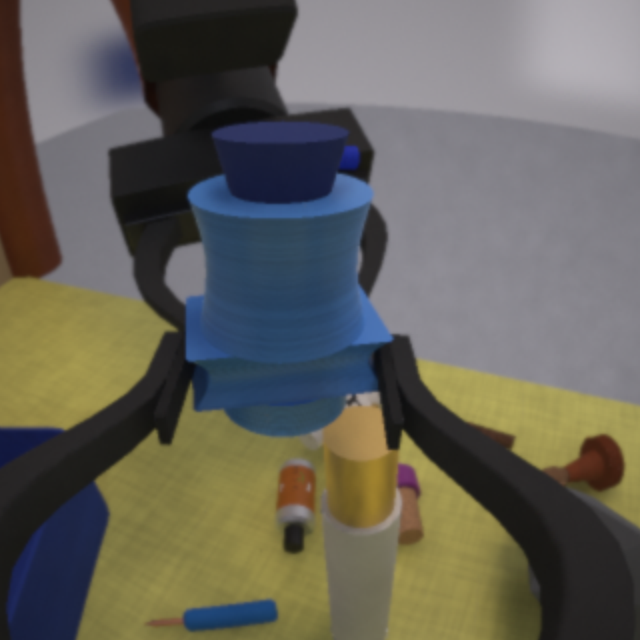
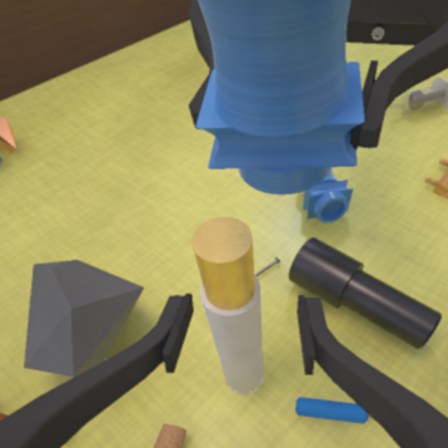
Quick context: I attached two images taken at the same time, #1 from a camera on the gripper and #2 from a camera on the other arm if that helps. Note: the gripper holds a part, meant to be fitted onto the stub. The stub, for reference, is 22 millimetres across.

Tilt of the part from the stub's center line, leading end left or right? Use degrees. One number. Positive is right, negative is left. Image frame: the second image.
5
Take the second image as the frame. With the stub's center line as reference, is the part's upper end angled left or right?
left
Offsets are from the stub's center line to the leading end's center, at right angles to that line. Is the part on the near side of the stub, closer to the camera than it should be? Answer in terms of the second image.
No
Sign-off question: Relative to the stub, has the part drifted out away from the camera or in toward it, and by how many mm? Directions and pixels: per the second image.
Out away from the camera, 6 mm
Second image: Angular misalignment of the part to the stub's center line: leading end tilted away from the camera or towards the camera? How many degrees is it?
away, 2°
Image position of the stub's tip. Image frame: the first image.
(361, 431)
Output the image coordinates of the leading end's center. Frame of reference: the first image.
(283, 395)
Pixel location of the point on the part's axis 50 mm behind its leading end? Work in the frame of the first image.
(280, 179)
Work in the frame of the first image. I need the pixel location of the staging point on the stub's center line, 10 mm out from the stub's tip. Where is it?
(361, 405)
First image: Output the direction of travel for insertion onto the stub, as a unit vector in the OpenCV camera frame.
[0.05, 0.81, 0.58]
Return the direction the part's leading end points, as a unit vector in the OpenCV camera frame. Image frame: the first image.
[-0.02, 0.85, 0.53]
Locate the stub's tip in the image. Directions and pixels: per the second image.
(222, 238)
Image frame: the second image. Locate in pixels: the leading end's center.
(284, 161)
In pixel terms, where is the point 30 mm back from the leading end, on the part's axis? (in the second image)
(278, 53)
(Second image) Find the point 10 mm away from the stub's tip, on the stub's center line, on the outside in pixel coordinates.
(218, 218)
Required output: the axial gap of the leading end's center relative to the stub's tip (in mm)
26 mm
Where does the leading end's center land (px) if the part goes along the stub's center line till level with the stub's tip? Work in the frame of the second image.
(281, 223)
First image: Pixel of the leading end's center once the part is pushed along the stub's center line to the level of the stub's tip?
(293, 470)
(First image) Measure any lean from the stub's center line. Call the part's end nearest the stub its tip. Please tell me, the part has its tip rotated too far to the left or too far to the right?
Too far to the left.
